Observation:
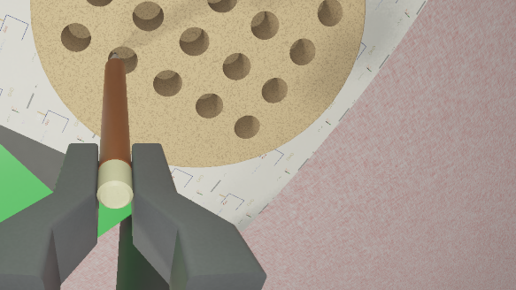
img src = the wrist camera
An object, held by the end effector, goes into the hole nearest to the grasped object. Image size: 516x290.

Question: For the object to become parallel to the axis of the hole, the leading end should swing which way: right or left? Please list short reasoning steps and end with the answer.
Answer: Leading end at (115, 53)
50 mm back along its center line: (115, 88)
If it were straight, that would be at (109, 87)
The difference has a component of 5.2 px right
At about 2.21 px/mm, that's 5.2 / 2.21 = 2.4 mm
Its back end leans asin(2.4 / 50) = 3° that way, so its leading end points left
Answer: Right

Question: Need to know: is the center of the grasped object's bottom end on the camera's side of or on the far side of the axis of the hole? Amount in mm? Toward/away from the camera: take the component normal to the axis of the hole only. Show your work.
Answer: Leading end at (115, 53), hole at (122, 60)
Gap along the axis ≈ 0.2 mm
Pushed straight in, it lands at (115, 53)
Its miss has a component of 6.5 px towards the camera
Scale that way ≈ 1.64 px/mm
Offset = 6.5 / 1.64 = 4.0 mm
Answer: Camera's side, 4.0 mm

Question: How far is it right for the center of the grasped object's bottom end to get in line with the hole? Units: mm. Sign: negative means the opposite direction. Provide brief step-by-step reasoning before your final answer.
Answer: Leading end at (115, 53), hole at (122, 60)
Gap along the axis ≈ 0.2 mm
Pushed straight in, it lands at (115, 53)
Its miss has a component of 8.6 px left
Scale that way ≈ 1.75 px/mm
Offset = 8.6 / 1.75 = 4.9 mm
Answer: +4.9

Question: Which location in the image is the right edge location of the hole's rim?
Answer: (137, 62)

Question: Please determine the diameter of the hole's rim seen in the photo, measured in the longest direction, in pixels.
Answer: 30 px

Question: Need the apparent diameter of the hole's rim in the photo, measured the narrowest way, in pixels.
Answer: 28 px

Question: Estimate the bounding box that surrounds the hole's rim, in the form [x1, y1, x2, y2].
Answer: [107, 46, 137, 74]
